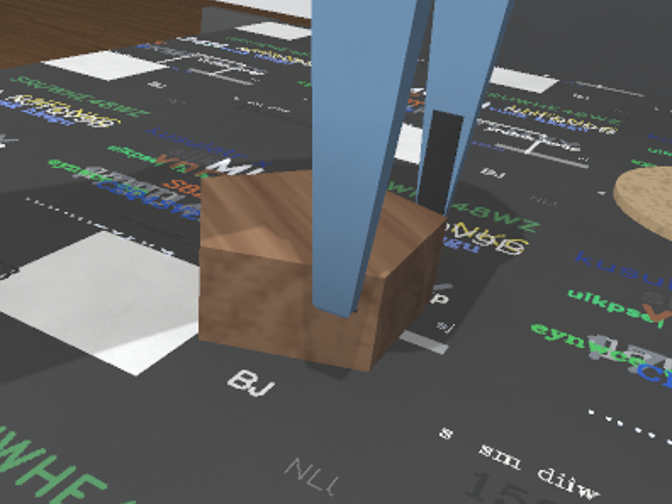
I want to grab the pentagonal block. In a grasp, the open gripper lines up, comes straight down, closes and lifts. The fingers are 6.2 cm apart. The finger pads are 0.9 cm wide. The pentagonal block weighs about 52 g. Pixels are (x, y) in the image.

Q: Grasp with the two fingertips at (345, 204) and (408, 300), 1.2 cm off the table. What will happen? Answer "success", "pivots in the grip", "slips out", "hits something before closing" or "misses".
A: hits something before closing
